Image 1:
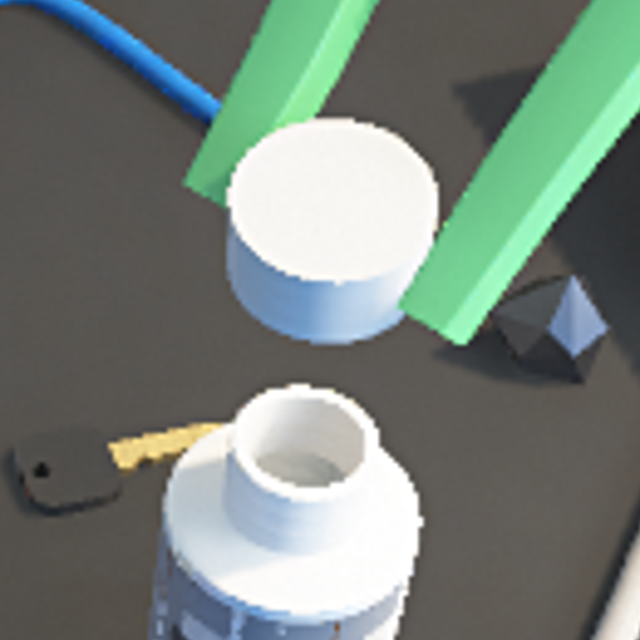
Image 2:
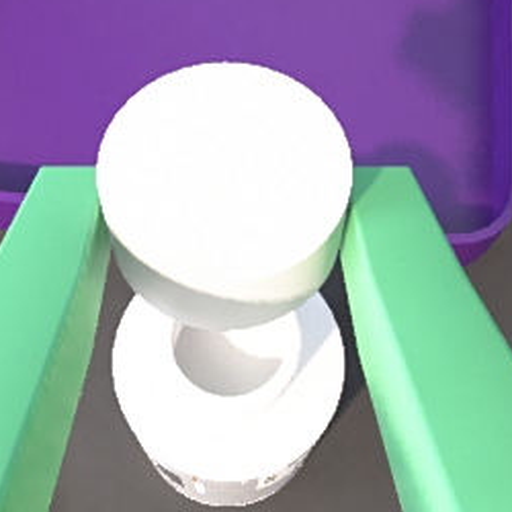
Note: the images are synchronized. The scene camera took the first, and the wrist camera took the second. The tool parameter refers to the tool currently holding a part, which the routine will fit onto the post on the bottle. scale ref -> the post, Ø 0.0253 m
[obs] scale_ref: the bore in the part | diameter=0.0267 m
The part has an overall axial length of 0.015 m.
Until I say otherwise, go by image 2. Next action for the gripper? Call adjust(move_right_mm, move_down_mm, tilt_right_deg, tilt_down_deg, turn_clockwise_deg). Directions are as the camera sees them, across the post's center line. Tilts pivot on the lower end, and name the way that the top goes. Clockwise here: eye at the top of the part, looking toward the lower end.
adjust(0.6, 4.9, 1, 8, 0)
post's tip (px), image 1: (305, 441)
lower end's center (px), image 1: (327, 262)
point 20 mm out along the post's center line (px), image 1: (320, 361)
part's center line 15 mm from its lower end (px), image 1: (333, 200)
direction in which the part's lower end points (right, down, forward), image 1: [0.06, 0.52, 0.85]
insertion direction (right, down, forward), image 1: [-0.02, 0.62, 0.78]
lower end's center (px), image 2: (225, 224)
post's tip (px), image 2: (229, 338)
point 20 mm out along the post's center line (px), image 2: (229, 309)
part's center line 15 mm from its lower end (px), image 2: (224, 168)
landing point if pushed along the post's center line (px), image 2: (225, 310)
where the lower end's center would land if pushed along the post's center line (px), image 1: (291, 459)
